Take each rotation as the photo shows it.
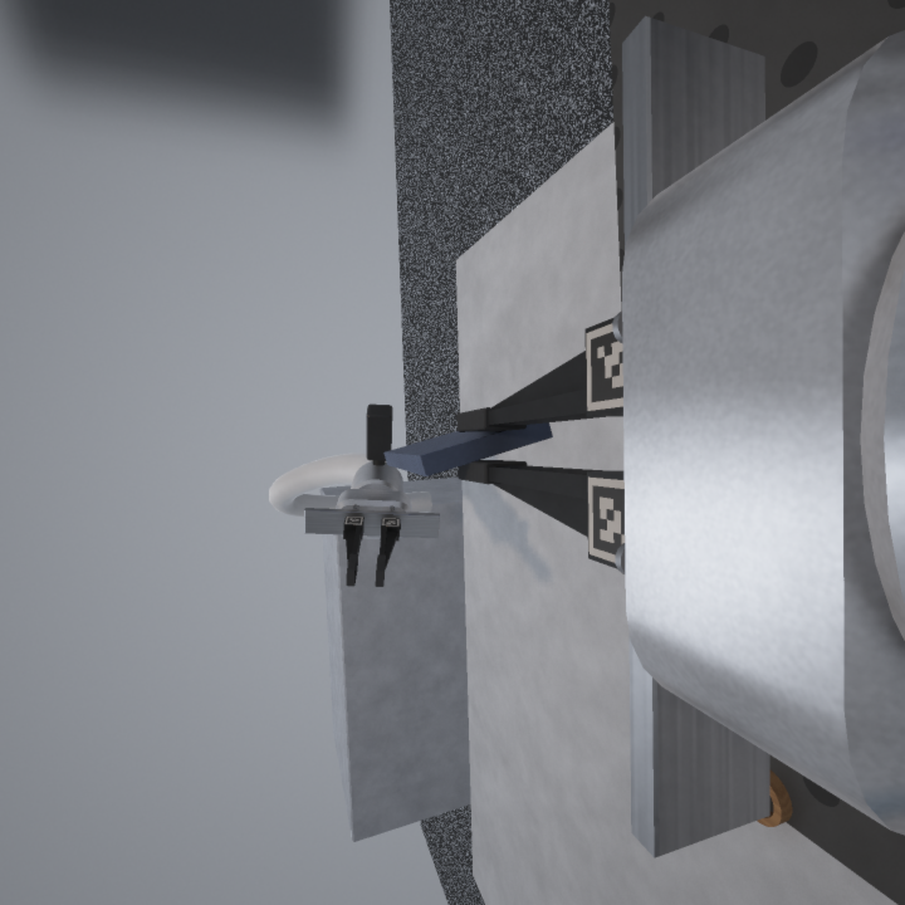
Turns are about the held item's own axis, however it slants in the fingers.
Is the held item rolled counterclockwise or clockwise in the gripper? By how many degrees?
counterclockwise, 15°
